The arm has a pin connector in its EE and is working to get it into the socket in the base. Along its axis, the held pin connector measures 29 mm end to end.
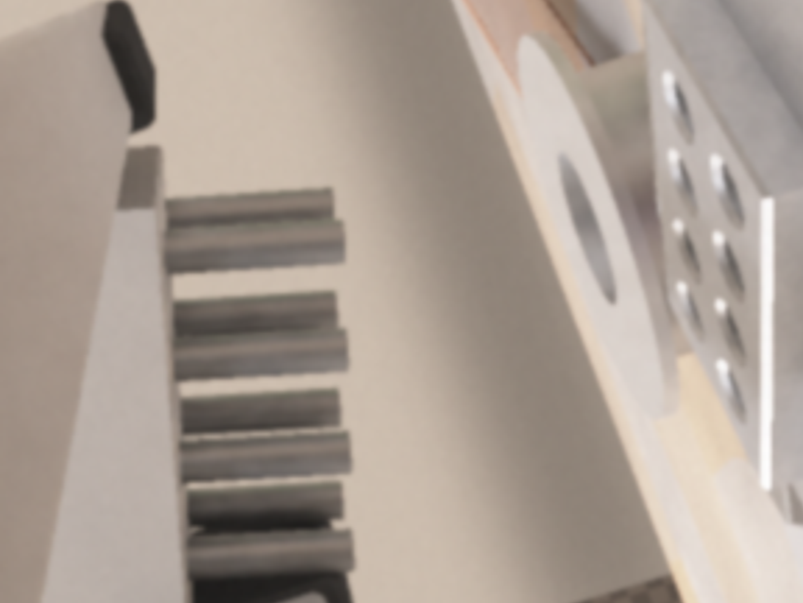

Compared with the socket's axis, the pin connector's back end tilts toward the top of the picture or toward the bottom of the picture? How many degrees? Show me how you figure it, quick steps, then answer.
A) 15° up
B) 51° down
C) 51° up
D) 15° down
Leading end at [343, 379]
10 mm back along its center line: [207, 387]
If it were straight, that would be at [215, 422]
The difference has a component of 35.2 px toward the top of the picture
At about 13.46 px/mm, that's 35.2 / 13.46 = 2.6 mm
Its back end leans asin(2.6 / 10) = 15° that way, so its leading end points toward the bottom of the picture
So: A
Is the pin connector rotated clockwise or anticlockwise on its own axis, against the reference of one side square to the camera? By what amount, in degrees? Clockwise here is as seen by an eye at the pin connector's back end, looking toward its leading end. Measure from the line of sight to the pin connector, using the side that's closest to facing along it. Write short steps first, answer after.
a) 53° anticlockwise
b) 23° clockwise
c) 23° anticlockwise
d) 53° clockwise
Across its leading end, its midline runs from [337, 207] to [347, 537]
Square to the camera, that would run from [331, 201] to [354, 559]
So it's rolled about 23° clockwise
So: b
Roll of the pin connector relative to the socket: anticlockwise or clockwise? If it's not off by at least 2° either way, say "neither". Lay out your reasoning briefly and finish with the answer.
Across its leading end, its midline runs from [337, 207] to [347, 537]
Matched to the socket, that would run from [348, 265] to [338, 474]
So it's rolled about 32° anticlockwise
So: Anticlockwise
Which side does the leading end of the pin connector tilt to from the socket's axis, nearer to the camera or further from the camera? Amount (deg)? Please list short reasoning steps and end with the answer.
If it were straight, the pin connector would be seen about 92° from end-on
It's seen about 86° from end-on
Its back end leans 92 - 86 = 6° nearer to the camera, so its leading end points further from the camera
So: Further, 6°
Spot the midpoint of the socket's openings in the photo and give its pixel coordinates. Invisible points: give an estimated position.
[707, 258]
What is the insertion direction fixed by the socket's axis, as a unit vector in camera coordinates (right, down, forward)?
[0.94, -0.32, -0.14]
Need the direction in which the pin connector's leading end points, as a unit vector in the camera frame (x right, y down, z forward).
[1.00, -0.06, -0.05]
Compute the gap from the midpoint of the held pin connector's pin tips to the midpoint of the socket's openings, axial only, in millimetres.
27.2 mm
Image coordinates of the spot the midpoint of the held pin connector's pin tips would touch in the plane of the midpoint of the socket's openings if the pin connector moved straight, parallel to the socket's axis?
[707, 257]
